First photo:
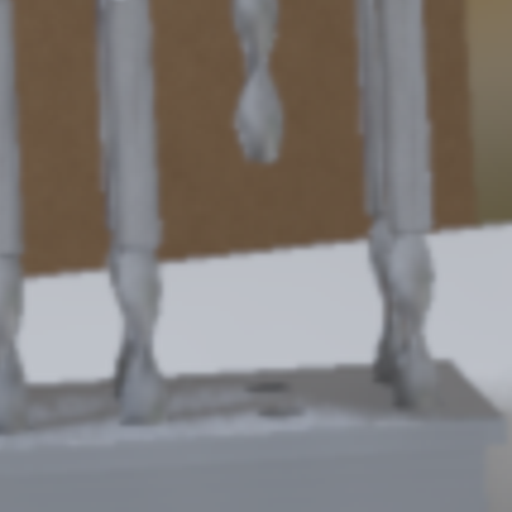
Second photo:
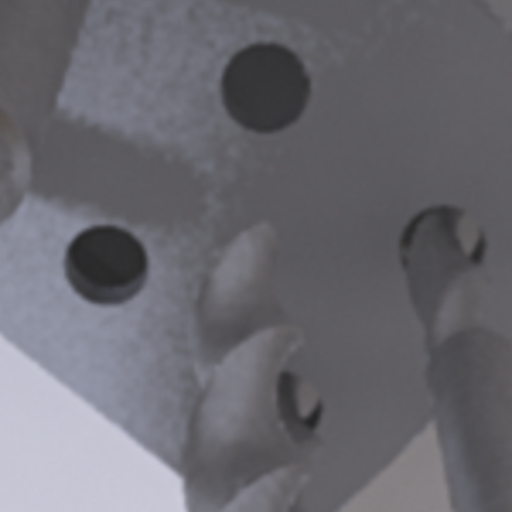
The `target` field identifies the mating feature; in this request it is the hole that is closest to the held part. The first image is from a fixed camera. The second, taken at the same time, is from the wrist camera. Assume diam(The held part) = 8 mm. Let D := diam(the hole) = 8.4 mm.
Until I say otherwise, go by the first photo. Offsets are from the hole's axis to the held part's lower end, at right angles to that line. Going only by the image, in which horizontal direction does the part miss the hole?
Rightward
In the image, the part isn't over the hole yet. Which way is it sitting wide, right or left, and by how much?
Right, 1 mm
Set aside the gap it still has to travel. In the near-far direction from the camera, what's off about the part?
It's too near the camera.
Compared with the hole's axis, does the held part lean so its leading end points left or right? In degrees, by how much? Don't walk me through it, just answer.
0°
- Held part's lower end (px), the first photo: (261, 159)
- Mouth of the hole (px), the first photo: (267, 387)
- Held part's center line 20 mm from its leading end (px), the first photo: (256, 46)
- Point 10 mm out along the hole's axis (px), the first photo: (264, 331)
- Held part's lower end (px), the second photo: (249, 270)
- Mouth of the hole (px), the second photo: (265, 88)
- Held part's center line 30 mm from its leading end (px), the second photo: (248, 452)
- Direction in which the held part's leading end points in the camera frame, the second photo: [0.02, -0.53, 0.85]
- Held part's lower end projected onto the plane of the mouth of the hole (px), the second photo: (250, 114)
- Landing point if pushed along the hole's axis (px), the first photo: (272, 390)
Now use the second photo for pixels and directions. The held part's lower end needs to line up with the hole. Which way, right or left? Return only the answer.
Right
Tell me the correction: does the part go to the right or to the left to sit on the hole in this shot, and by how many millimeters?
To the right, 1 millimeter
